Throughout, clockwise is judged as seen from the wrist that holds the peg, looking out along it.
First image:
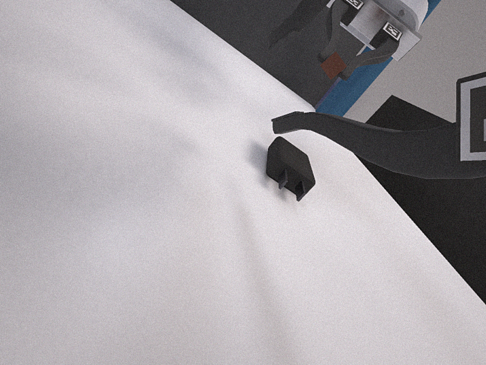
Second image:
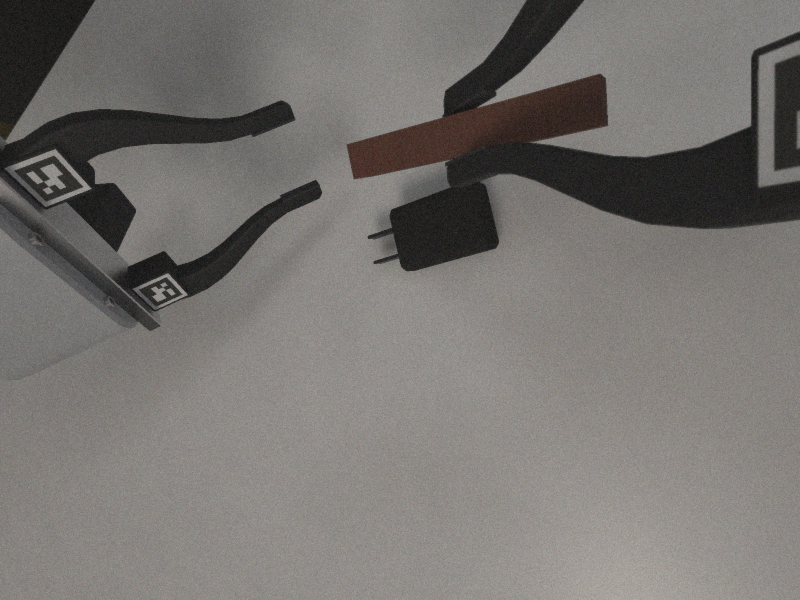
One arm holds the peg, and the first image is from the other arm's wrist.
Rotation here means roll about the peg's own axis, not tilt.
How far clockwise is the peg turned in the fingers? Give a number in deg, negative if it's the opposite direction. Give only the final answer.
-14
